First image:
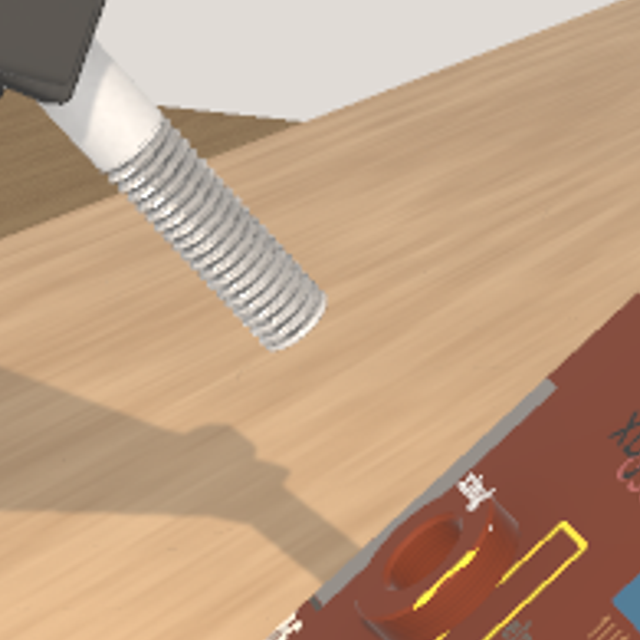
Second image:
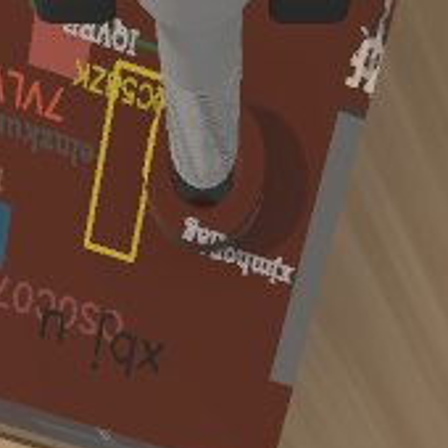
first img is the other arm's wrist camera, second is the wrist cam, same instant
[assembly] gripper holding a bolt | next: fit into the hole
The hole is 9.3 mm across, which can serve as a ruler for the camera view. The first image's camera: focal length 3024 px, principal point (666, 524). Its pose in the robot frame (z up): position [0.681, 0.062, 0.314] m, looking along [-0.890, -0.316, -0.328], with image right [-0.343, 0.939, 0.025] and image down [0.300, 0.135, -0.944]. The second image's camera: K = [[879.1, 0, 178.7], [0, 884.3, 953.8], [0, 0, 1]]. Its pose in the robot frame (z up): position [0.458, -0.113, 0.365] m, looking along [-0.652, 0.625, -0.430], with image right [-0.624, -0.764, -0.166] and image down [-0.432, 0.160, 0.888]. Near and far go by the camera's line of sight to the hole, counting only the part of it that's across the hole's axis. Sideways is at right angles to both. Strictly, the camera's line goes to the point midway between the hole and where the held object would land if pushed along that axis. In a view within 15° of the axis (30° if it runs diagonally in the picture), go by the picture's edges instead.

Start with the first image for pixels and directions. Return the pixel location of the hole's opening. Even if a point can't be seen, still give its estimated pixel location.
(422, 551)
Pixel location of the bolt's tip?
(297, 322)
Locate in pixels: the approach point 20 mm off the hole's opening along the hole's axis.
(291, 414)
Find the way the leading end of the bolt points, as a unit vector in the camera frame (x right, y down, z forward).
[0.57, 0.65, 0.49]
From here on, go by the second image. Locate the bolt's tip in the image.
(204, 147)
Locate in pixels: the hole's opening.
(205, 165)
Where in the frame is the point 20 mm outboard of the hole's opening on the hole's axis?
(210, 99)
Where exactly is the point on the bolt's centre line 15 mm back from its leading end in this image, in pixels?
(201, 86)
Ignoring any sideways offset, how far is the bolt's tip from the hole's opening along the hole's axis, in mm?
26 mm
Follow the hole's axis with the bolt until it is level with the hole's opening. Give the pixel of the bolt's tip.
(199, 222)
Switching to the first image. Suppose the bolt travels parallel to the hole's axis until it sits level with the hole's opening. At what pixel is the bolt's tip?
(467, 504)
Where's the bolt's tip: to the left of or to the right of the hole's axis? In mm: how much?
6 mm right
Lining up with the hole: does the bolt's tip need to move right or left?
left
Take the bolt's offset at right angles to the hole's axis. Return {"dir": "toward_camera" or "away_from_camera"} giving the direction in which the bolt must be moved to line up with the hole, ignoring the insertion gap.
{"dir": "toward_camera"}
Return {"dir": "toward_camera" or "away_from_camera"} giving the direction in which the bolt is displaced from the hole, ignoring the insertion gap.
{"dir": "away_from_camera"}
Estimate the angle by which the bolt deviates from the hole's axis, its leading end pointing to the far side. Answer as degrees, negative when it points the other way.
+2
